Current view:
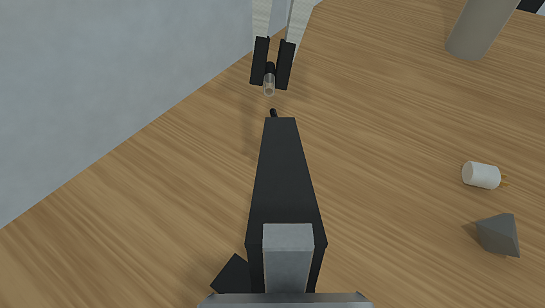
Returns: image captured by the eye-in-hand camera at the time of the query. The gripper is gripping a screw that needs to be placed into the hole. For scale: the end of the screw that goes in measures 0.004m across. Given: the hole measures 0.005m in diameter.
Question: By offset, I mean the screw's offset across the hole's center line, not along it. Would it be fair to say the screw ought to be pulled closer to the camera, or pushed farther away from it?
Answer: pulled
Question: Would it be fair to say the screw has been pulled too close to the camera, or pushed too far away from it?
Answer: pushed
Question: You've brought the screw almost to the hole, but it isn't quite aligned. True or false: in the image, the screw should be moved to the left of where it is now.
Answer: True
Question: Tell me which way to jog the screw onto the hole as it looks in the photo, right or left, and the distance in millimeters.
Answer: Left, 2.6 millimeters
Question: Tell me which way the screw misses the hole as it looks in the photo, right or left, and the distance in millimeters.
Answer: Right, 2.6 millimeters
